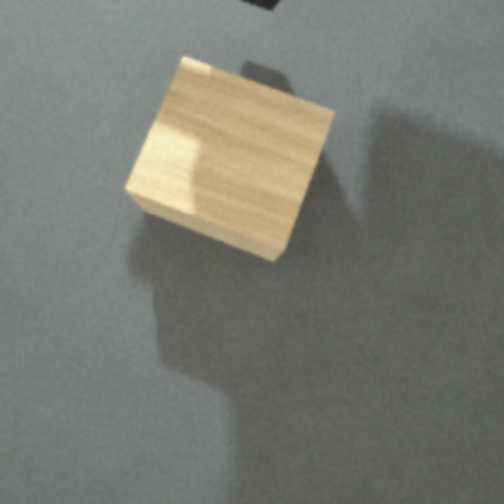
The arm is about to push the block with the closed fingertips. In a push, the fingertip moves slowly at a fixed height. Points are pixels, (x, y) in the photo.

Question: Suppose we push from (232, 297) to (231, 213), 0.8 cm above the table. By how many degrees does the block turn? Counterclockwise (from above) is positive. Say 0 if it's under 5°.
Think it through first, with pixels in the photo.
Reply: In the photo, it goes mostly up.
The center of mass is at (231, 165). Projected to the push's height, it's at (231, 172).
The push's line passes through the center of mass.
Pushing up, through the center of mass, slides it with almost no turn.
Answer: 0
